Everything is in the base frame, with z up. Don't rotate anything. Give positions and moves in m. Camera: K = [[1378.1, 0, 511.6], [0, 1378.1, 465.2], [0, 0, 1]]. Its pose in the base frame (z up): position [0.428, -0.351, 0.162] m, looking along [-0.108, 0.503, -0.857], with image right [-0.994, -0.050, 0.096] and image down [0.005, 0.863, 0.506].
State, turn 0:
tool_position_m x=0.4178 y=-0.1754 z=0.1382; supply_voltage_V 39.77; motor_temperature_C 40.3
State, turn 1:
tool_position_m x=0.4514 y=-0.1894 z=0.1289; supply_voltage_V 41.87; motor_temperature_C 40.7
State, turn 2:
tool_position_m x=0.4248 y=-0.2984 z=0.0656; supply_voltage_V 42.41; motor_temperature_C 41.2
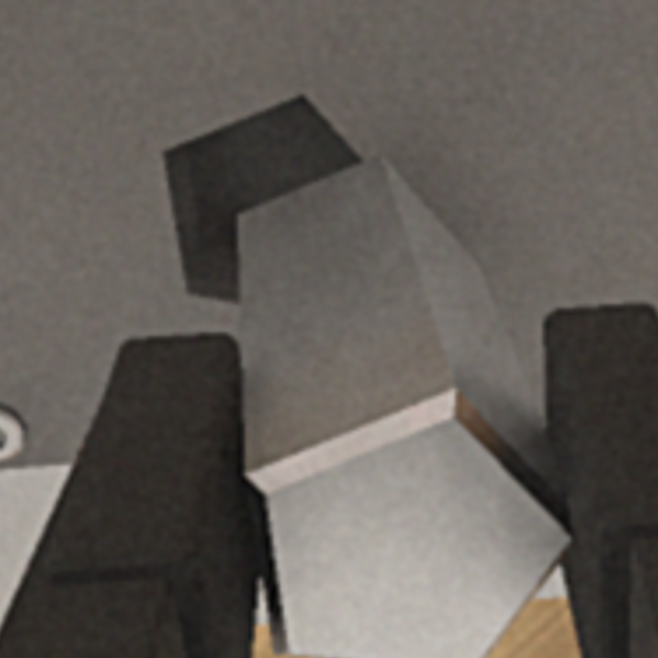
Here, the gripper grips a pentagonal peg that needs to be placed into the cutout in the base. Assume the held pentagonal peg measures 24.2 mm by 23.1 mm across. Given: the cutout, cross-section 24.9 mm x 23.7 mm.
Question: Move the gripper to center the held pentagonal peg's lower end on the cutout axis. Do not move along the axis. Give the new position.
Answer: x=0.4322 y=-0.3020 z=0.0656
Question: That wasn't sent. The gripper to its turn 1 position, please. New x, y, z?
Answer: x=0.4514 y=-0.1894 z=0.1289
